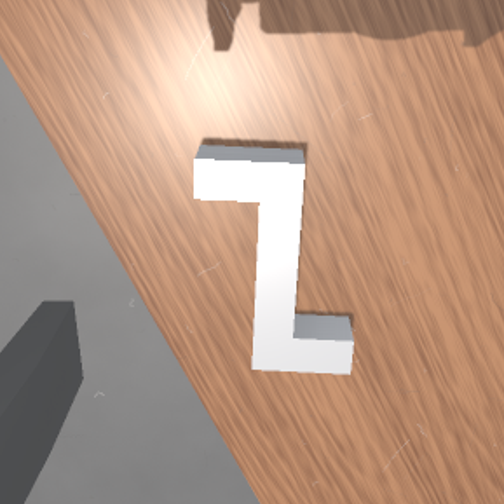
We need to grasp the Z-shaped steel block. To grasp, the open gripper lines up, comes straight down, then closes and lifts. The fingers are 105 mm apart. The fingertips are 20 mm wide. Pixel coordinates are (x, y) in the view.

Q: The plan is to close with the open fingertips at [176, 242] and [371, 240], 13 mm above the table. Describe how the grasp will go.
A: It's held firmly, and lifts cleanly.
